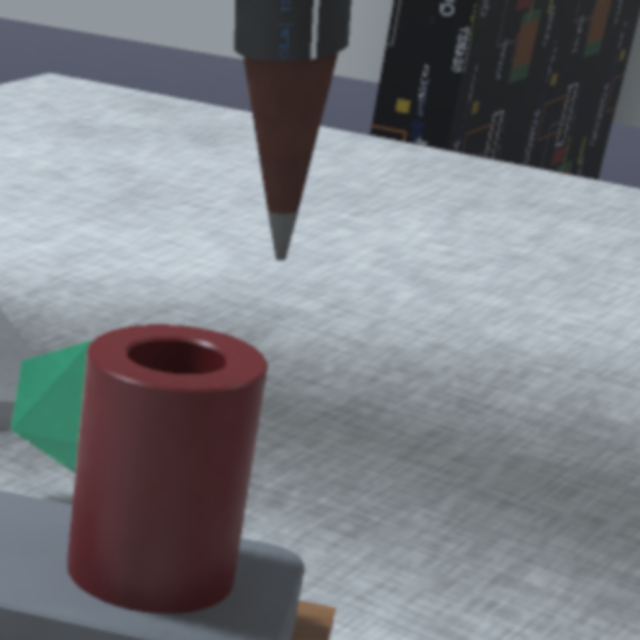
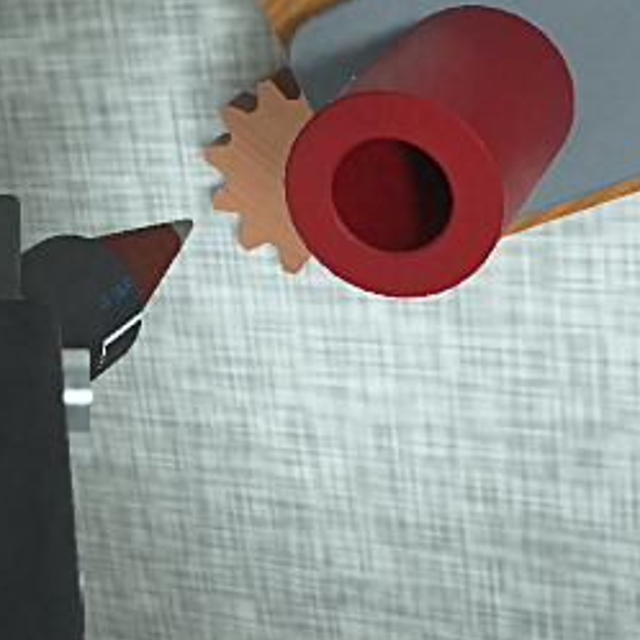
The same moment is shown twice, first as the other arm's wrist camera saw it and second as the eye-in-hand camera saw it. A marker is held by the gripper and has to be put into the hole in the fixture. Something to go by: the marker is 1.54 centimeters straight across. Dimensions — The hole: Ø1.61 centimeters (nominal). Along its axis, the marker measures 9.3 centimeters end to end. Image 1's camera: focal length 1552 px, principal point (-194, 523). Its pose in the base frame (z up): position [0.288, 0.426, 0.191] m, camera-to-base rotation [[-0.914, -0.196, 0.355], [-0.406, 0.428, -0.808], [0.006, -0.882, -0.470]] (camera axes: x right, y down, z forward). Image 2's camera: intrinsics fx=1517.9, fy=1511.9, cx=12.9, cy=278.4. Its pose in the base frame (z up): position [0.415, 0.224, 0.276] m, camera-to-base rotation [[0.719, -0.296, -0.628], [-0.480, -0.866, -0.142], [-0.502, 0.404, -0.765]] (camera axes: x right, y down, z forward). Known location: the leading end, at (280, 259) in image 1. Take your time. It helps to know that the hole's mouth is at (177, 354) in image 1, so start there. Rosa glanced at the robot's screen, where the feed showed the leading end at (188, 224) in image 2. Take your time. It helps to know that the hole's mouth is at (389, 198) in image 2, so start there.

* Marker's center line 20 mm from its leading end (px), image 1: (287, 127)
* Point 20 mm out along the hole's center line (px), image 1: (191, 237)
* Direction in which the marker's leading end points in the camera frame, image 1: [0.11, 0.86, 0.51]
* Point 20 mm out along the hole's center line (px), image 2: (337, 257)
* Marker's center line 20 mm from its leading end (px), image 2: (121, 270)
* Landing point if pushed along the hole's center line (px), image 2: (254, 164)
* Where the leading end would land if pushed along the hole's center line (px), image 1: (259, 394)
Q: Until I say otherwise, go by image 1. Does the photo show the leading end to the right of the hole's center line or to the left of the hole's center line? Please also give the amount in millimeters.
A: Right, 13.6 mm
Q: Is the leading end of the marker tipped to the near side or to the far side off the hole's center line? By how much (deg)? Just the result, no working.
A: Far side, 4°
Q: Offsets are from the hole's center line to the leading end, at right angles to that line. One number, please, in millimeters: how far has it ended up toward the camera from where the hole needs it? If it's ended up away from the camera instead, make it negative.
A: +13.1 mm
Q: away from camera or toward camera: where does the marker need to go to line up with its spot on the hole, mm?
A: away from camera, 13.1 mm
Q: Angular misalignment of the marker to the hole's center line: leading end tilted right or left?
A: Right
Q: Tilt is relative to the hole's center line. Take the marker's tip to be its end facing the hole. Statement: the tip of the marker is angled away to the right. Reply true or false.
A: true
